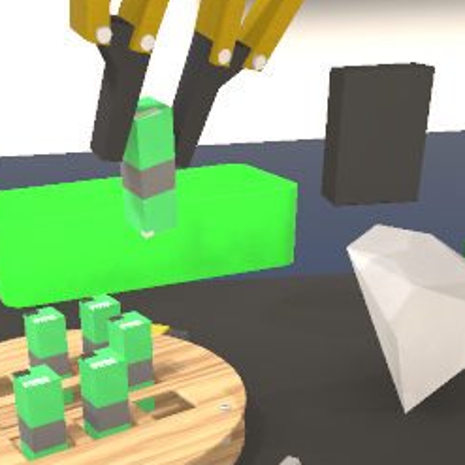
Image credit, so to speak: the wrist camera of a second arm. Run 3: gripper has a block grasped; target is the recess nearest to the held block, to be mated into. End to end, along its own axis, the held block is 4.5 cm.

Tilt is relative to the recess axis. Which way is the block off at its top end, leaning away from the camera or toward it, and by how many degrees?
Toward the camera, 14°
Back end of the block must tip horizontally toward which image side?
Right
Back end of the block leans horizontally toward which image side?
Left
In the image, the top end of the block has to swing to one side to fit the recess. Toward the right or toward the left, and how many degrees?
Toward the right, 2°
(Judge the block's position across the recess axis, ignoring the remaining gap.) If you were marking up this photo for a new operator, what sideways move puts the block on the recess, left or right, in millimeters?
Right, 3.0 mm
